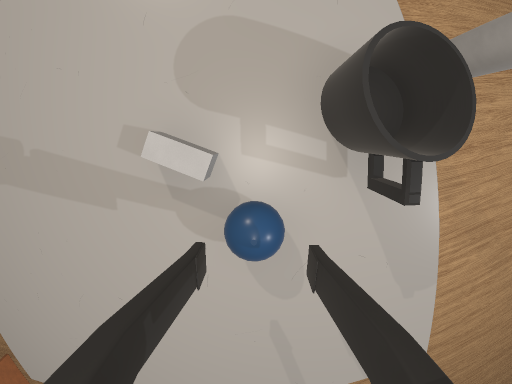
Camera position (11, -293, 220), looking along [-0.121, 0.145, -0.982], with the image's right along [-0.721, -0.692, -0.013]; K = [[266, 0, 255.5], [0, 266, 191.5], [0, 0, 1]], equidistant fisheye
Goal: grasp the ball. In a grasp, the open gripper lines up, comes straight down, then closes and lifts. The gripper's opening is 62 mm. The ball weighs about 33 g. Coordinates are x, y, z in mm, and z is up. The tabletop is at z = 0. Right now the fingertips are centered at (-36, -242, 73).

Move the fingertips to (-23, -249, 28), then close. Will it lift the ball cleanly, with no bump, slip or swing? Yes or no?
Yes
